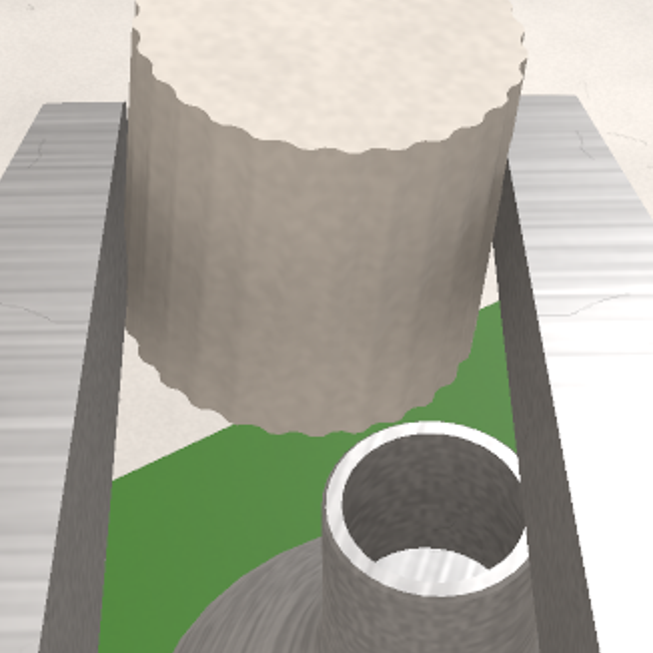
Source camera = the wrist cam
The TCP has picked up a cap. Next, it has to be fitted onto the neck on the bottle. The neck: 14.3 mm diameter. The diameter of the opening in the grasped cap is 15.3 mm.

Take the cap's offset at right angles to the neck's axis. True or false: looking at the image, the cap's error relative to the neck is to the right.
False
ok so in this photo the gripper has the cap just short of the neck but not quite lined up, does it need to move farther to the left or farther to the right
farther to the right
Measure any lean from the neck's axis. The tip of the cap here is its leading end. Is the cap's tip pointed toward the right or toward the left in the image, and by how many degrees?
Toward the left, 6°
